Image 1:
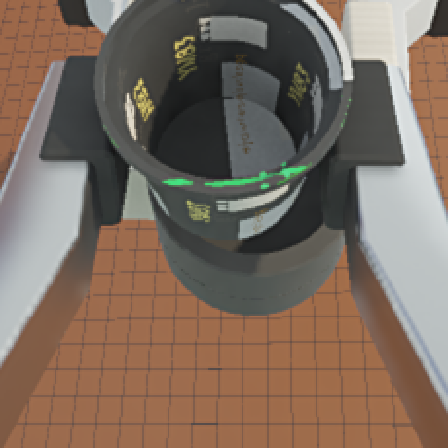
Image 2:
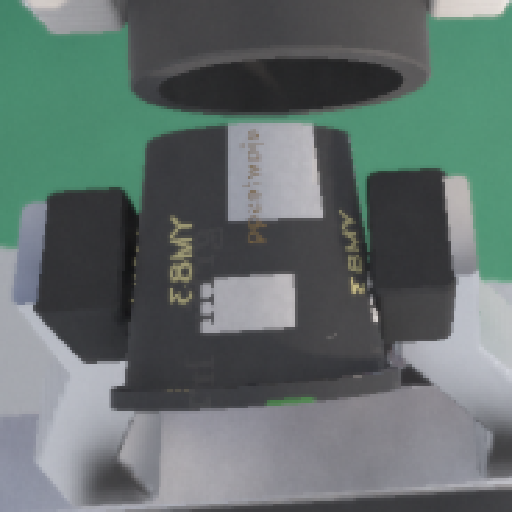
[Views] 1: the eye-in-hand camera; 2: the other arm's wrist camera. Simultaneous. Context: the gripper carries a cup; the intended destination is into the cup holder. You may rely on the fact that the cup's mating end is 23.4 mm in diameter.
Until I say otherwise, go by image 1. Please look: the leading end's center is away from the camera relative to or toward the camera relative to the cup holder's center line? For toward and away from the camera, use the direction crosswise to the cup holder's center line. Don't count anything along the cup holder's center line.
toward

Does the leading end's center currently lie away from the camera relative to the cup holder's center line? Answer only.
no

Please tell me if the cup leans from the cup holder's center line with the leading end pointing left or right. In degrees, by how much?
0.0°

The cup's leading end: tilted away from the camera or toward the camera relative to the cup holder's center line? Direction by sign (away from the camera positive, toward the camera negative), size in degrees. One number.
0.0

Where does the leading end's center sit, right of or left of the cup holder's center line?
left

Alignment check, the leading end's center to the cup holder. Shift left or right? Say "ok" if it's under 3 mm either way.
right
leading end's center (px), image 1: (225, 163)
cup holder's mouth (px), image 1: (254, 165)
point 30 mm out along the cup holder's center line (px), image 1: (257, 72)
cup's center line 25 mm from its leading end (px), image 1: (223, 83)
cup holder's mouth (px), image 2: (282, 87)
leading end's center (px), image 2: (249, 141)
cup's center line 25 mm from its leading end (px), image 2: (257, 364)
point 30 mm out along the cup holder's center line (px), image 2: (294, 355)
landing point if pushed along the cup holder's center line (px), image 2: (247, 93)
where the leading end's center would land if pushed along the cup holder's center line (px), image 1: (226, 177)

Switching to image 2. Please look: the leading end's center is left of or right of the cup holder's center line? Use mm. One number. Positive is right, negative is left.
-4
